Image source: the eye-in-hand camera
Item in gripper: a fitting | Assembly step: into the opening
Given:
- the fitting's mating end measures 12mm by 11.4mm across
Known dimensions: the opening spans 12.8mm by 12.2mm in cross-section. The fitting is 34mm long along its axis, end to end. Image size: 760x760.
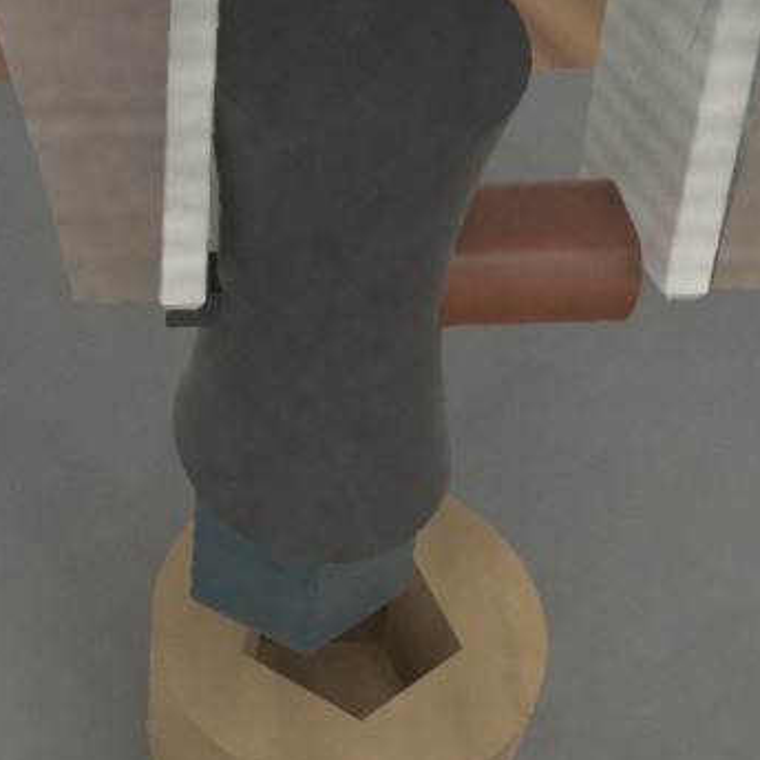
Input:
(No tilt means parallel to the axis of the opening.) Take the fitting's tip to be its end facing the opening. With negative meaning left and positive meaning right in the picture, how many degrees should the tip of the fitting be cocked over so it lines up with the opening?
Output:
-2°

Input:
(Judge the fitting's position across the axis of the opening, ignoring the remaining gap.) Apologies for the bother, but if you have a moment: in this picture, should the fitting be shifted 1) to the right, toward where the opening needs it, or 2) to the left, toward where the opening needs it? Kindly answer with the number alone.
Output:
1

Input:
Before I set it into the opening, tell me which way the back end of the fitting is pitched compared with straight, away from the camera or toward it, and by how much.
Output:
Away from the camera by 8°

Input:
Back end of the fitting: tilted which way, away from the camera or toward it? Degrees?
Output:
Away from the camera, 8°
